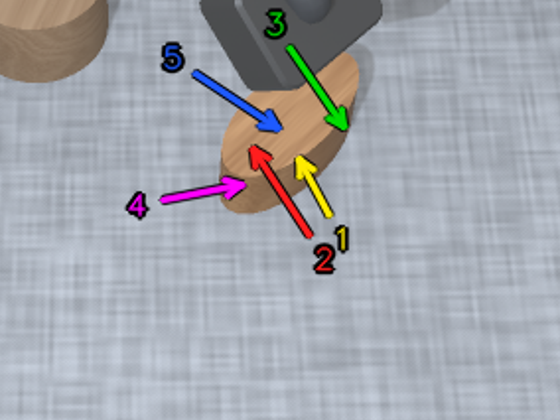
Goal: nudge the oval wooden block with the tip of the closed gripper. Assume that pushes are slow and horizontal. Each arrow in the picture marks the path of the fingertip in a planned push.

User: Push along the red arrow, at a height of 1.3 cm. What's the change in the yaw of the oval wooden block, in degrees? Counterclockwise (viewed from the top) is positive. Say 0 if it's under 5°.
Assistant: -18
